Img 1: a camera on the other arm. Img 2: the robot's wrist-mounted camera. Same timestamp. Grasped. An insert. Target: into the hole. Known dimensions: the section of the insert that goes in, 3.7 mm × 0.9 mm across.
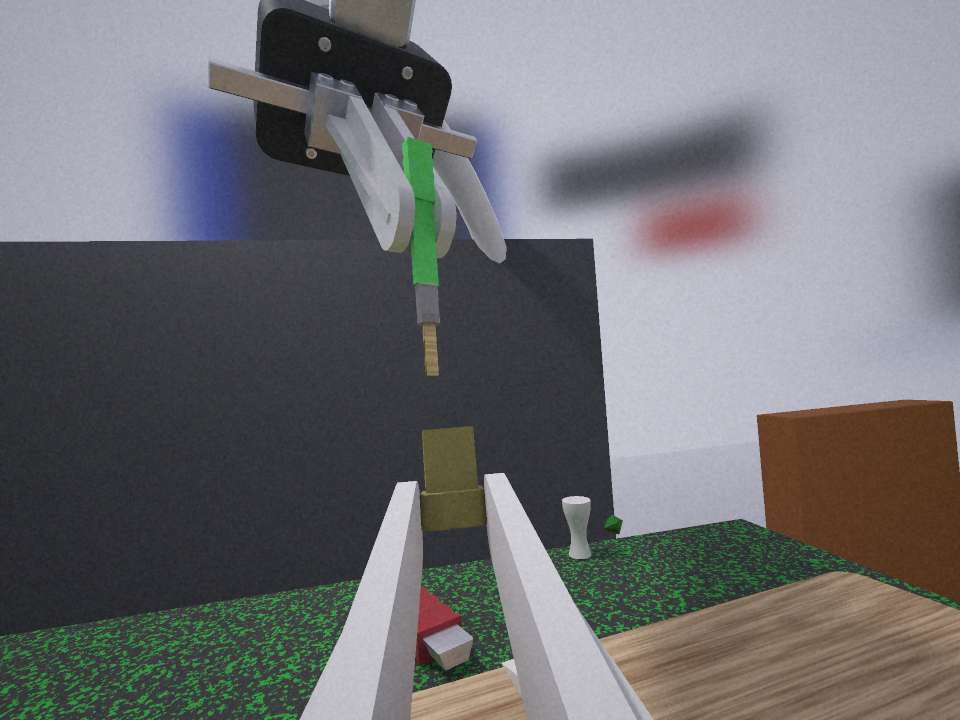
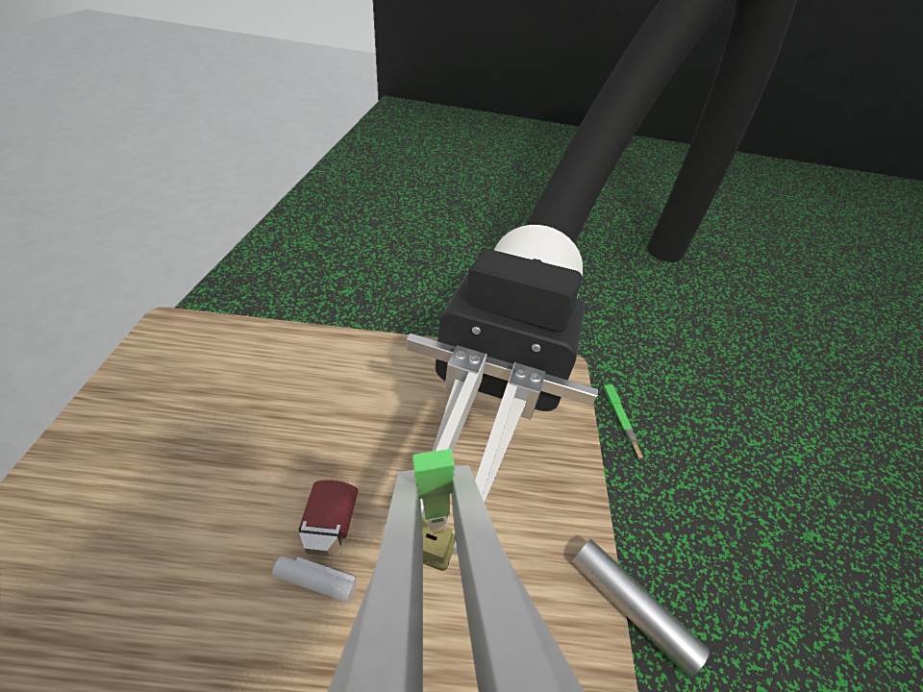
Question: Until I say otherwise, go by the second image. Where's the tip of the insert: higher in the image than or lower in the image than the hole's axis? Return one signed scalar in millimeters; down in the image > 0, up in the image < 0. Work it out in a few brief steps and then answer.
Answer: Tip at (438, 532), hole at (431, 537)
Gap along the axis ≈ 14.6 mm
Pushed straight in, it lands at (439, 540)
Its miss has a component of 3.6 px down in the image
Scale that way ≈ 2.97 px/mm
Offset = 3.6 / 2.97 = 1.2 mm
So: 1.2
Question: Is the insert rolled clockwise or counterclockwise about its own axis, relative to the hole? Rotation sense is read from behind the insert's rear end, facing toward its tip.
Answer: counterclockwise
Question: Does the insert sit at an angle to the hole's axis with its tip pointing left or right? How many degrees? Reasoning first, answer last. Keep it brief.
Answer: Tip at (438, 532)
50 mm back along its center line: (435, 489)
If it were straight, that would be at (435, 489)
The difference has a component of 0.0 px right
At about 4.19 px/mm, that's 0.0 / 4.19 = 0.0 mm
Its rear end leans asin(0.0 / 50) = 0° that way
So: 0°
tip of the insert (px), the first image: (432, 375)
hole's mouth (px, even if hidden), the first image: (447, 429)
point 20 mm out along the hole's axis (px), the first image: (442, 355)
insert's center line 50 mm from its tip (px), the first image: (420, 206)
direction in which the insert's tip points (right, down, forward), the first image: [0.09, 0.98, -0.20]
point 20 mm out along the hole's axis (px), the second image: (429, 524)
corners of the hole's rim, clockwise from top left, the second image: (426, 533), (437, 537), (436, 541), (425, 537)
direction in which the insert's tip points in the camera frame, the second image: [-0.03, 0.56, 0.83]
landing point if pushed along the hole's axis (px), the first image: (435, 430)
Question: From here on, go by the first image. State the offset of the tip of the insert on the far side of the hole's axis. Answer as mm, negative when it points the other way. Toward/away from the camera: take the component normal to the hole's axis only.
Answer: 0.3
